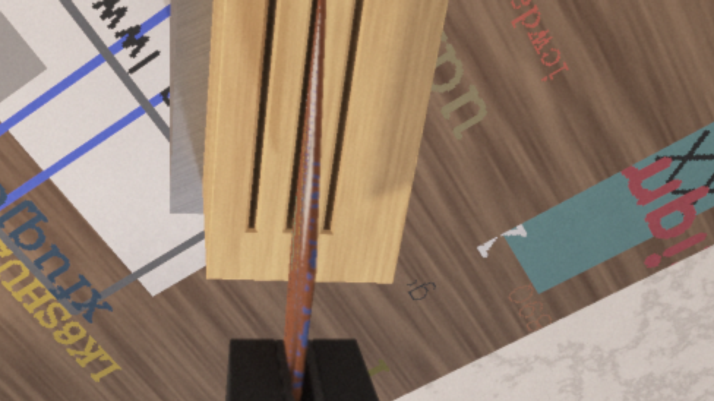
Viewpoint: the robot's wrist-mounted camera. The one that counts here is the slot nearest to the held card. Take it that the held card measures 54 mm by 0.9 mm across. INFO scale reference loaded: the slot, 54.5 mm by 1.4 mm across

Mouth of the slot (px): (304, 101)
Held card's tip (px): (307, 118)
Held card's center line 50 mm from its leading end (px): (297, 284)
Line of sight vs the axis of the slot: 26°
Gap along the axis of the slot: 9.3 mm
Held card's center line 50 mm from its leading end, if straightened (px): (341, 280)
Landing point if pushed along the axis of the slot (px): (302, 95)

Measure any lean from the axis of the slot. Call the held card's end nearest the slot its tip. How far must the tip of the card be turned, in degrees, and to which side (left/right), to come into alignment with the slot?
7 degrees, left

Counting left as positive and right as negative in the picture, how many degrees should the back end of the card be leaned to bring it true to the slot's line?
-7°

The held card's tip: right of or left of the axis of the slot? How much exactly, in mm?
Left, 0.2 mm

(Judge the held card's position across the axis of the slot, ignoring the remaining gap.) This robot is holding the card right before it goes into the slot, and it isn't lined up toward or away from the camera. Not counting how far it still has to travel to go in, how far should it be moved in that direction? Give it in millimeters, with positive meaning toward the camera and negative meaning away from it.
-1.4 mm

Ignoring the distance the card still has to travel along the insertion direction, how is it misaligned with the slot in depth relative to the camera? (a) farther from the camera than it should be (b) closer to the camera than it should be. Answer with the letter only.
b
